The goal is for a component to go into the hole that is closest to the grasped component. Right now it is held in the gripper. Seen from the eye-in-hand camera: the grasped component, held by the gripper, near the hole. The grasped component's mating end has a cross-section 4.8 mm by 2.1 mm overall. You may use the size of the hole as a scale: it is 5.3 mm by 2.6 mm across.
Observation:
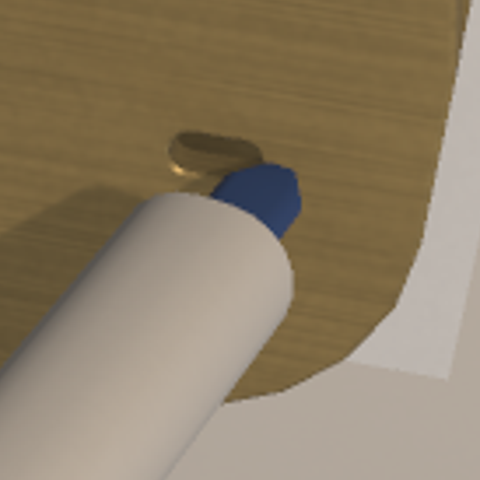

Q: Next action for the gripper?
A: Tilt the component's back end 13° right, pivoting on its leading end. Shift the component 3.7 mm left. Then guide it straight in.
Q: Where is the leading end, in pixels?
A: (279, 172)
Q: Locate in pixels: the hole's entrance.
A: (214, 158)
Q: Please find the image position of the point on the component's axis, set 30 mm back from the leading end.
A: (54, 458)
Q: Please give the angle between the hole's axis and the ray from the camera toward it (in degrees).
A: 33°
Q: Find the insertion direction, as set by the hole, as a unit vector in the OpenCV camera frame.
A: [0.30, -0.59, 0.74]
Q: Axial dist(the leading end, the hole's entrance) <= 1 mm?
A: yes
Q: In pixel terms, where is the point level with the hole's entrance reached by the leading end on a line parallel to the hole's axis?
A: (280, 168)
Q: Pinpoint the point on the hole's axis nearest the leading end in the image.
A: (213, 161)
